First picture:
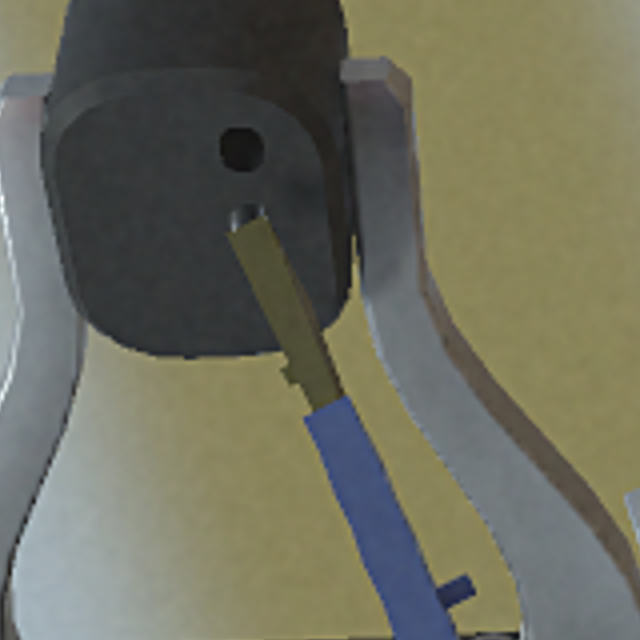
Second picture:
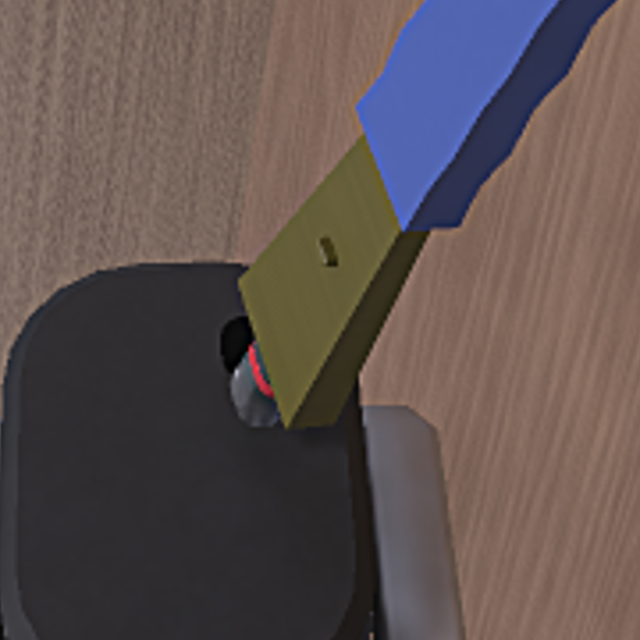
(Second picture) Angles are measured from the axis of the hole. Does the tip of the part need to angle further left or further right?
Further right
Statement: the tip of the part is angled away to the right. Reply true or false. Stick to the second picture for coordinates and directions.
false
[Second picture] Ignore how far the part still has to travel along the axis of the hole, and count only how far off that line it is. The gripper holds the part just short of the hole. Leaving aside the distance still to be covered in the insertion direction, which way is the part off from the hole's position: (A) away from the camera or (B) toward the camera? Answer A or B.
B
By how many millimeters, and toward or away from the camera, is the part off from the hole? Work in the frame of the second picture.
4.5 mm toward the camera.
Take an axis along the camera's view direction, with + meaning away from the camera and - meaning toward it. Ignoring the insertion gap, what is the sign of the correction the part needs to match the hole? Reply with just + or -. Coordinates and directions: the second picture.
+
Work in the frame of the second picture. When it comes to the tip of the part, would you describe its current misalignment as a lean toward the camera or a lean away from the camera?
Toward
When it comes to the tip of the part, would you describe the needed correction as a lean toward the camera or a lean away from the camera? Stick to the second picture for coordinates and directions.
Away
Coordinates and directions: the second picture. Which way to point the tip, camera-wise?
Away from the camera.
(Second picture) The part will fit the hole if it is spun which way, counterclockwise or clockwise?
clockwise
